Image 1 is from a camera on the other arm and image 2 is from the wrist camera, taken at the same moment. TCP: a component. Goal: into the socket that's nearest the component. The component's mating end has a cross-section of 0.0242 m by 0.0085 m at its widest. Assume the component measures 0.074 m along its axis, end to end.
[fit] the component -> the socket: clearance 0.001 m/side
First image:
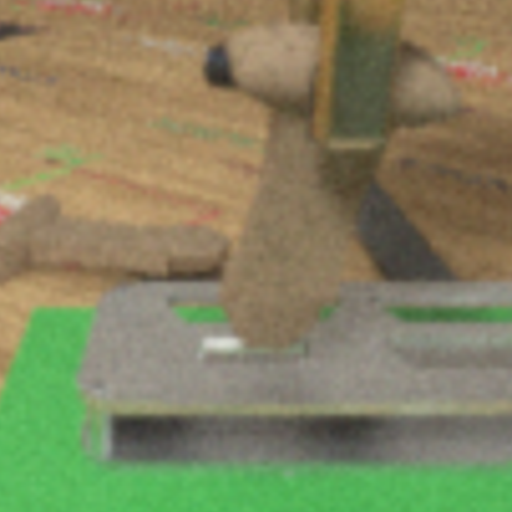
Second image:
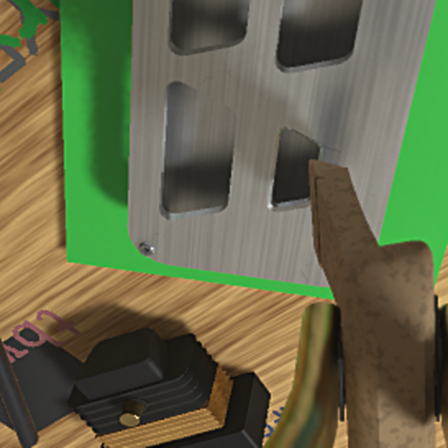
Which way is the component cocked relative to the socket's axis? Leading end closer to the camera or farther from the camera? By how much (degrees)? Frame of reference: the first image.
13° farther
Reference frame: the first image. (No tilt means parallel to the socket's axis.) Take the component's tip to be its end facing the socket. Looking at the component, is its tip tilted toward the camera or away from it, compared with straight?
away
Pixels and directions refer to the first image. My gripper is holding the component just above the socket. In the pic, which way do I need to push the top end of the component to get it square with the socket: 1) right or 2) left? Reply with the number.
2
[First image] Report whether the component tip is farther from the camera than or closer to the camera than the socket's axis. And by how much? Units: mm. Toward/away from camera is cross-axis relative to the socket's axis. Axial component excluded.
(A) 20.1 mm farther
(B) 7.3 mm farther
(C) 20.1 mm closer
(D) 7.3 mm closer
D
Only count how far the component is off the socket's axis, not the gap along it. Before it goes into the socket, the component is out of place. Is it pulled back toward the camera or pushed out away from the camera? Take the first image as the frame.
Pulled back
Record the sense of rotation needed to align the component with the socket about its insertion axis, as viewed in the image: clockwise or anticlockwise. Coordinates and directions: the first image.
clockwise
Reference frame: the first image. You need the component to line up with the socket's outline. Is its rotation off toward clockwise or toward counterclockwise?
It's off toward counterclockwise.
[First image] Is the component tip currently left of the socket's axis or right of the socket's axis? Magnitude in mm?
2.1 mm right
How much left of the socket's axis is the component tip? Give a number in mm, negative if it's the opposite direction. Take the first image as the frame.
-2.1
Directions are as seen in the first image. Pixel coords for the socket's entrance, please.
(254, 352)
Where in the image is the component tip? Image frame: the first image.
(263, 342)
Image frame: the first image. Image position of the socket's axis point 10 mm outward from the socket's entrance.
(254, 311)
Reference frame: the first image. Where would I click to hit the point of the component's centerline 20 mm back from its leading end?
(286, 269)
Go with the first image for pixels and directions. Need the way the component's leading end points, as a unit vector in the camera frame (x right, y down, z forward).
[-0.18, 0.80, 0.57]
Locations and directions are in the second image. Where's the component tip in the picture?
(322, 186)
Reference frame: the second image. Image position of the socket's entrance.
(295, 173)
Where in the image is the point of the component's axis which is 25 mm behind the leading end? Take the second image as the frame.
(341, 238)
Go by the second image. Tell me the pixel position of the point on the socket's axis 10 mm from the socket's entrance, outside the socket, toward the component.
(290, 199)
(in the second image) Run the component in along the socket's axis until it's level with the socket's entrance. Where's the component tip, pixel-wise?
(324, 171)
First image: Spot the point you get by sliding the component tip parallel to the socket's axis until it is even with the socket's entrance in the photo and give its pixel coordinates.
(263, 366)
